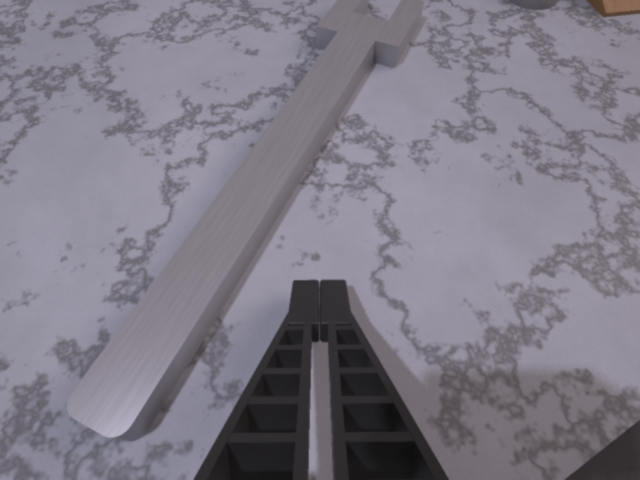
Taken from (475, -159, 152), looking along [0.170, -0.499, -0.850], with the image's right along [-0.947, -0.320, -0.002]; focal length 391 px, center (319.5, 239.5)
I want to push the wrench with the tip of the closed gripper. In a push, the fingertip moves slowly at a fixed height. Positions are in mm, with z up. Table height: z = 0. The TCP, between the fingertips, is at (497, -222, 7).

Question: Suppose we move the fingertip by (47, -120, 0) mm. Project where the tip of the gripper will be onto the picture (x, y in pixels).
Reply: (308, 84)

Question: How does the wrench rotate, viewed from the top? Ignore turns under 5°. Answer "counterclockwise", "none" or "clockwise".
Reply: none

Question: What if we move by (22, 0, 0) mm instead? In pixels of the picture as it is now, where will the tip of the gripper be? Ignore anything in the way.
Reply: (268, 272)

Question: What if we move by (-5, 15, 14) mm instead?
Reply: (318, 310)

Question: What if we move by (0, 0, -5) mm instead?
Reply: (319, 293)
